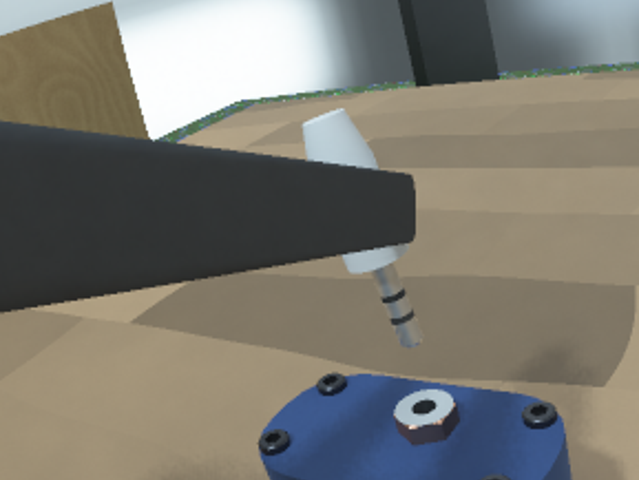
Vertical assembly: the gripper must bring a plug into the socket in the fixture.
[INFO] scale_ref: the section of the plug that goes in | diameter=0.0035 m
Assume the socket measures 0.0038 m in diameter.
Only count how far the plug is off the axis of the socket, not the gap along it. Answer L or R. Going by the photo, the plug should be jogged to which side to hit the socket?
L
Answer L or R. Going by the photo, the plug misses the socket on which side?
R
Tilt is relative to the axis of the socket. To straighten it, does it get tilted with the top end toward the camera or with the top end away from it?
Top toward
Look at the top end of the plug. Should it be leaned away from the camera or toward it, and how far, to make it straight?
Toward the camera, 6.1 degrees
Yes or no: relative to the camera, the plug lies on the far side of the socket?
Yes
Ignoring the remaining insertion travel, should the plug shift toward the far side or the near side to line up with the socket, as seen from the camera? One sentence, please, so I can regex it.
It should shift toward the near side.
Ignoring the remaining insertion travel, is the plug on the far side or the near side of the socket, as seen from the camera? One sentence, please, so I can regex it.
It is on the far side.
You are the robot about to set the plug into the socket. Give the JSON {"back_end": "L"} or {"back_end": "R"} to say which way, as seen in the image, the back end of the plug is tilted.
{"back_end": "L"}
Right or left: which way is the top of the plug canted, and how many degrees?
Left, 7.4 degrees
